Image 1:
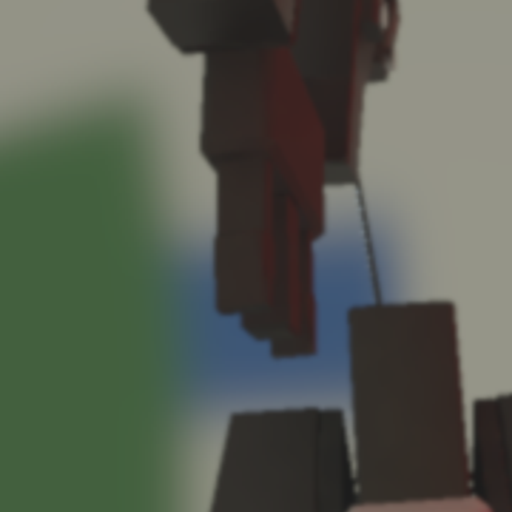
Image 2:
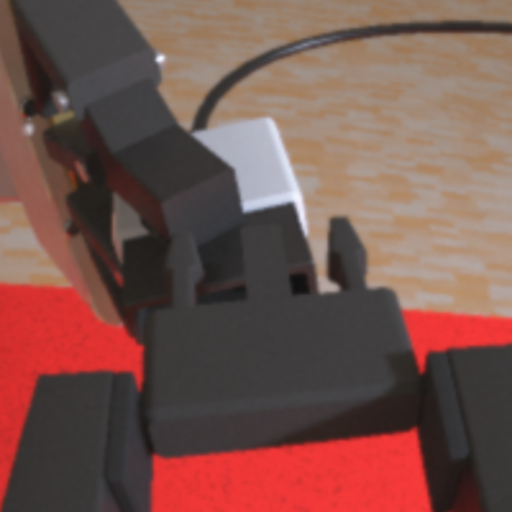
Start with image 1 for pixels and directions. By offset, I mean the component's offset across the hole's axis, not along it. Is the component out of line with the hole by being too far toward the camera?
No
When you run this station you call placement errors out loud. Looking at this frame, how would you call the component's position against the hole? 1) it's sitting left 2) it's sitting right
1
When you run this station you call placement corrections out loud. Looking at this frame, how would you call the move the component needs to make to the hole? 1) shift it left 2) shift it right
2
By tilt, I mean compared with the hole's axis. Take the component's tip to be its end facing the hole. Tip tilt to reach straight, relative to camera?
4.5° toward the camera.
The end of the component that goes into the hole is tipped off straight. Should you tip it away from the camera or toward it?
toward
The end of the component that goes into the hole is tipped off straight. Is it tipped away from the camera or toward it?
away
